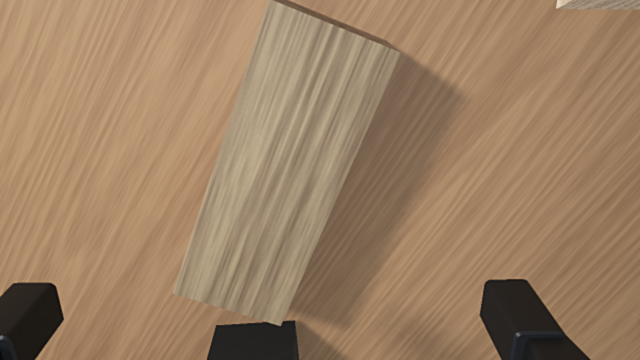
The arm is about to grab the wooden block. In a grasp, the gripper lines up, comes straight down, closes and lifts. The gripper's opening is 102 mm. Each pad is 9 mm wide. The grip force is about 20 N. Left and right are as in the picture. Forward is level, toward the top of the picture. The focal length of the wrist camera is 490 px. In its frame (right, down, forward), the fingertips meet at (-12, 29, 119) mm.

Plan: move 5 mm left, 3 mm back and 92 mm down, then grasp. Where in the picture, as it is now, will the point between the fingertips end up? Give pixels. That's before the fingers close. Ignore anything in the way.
(276, 173)

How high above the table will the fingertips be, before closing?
26 mm

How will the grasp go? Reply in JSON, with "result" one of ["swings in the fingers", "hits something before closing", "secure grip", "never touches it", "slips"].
{"result": "secure grip"}
